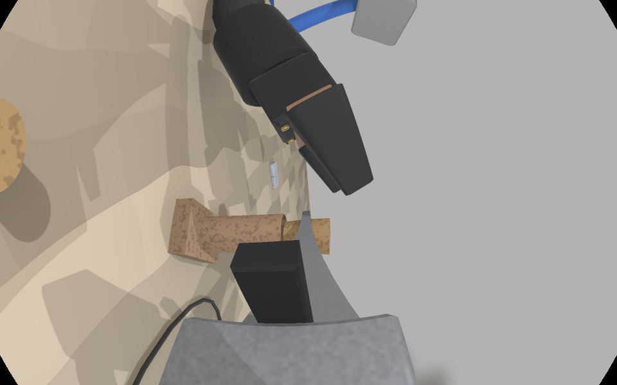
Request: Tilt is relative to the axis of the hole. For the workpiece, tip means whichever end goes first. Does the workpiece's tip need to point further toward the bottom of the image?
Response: Yes

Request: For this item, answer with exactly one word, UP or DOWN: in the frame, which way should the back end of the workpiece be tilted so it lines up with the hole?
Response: UP

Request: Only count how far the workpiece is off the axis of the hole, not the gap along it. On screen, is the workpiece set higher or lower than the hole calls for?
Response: lower

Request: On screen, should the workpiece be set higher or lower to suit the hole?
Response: higher

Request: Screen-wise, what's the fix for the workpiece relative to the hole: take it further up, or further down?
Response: Take it further up on the screen.
